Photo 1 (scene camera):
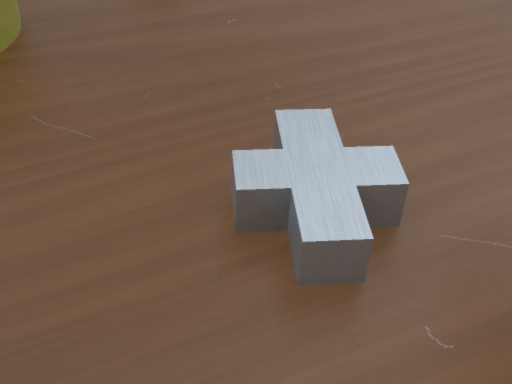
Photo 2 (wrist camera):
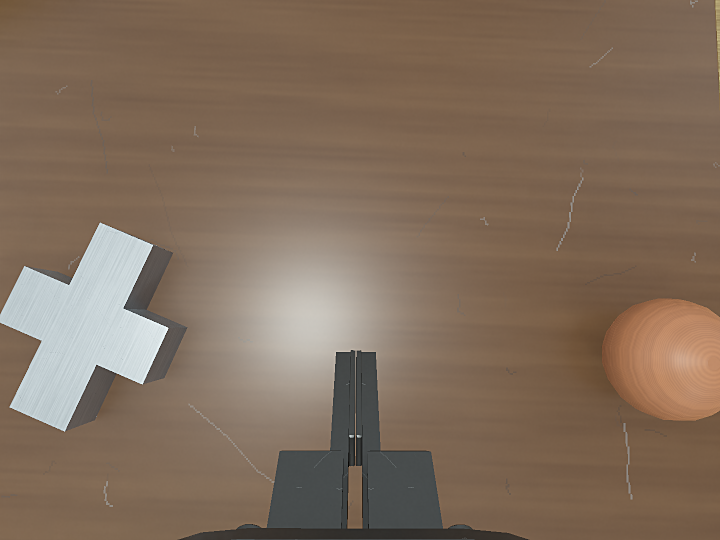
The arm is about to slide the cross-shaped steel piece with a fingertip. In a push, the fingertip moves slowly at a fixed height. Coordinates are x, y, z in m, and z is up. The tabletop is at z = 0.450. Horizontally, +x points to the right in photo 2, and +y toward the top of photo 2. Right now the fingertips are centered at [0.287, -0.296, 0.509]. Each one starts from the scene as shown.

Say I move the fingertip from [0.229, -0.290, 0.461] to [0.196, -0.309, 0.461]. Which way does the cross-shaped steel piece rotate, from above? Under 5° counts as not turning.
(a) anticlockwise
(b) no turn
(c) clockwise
c

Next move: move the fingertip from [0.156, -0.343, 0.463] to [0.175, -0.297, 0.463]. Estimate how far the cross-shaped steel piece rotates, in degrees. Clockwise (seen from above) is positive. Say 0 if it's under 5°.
0

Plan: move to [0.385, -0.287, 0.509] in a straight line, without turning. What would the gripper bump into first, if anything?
Nothing

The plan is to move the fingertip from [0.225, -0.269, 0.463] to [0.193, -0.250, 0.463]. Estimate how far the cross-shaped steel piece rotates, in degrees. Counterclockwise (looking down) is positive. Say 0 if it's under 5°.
24

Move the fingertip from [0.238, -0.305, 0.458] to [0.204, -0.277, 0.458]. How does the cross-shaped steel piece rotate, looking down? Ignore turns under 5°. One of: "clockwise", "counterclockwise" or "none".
counterclockwise

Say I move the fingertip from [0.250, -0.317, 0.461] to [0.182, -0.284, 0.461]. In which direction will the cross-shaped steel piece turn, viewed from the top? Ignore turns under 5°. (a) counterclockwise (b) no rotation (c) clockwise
b

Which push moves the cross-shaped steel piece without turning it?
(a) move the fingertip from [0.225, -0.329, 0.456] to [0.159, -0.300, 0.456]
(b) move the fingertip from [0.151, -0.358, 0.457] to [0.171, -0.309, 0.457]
(b)

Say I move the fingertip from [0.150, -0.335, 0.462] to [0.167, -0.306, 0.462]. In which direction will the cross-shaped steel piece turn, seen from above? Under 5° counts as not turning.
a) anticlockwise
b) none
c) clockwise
b

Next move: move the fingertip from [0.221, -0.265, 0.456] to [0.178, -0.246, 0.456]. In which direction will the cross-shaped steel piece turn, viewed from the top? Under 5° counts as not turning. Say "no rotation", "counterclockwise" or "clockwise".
counterclockwise

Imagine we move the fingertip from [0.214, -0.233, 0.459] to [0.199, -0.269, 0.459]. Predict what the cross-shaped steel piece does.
It slides, and turns clockwise by about 15° (seen from above).
